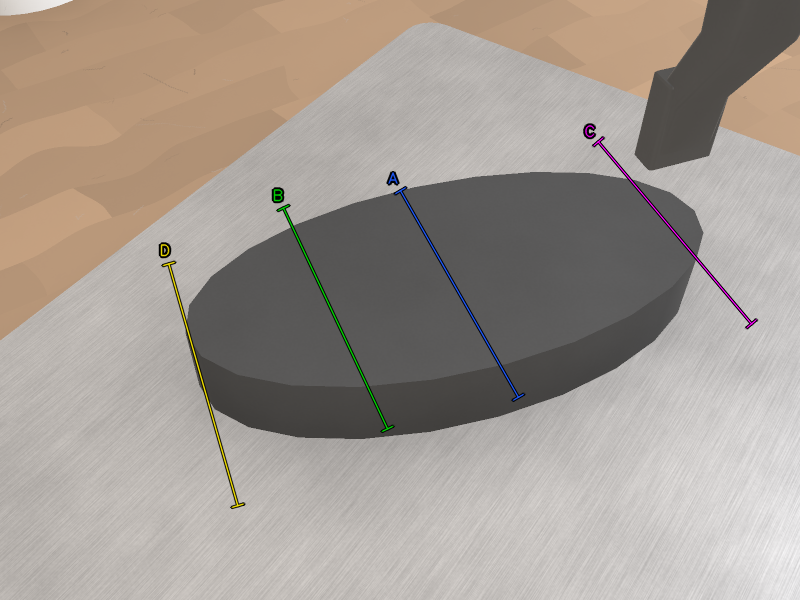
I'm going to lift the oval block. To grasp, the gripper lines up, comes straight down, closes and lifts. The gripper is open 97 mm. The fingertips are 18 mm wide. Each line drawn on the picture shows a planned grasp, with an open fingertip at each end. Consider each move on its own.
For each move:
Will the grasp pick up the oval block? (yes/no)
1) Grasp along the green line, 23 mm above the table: yes
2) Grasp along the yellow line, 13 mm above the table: no
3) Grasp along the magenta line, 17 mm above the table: no
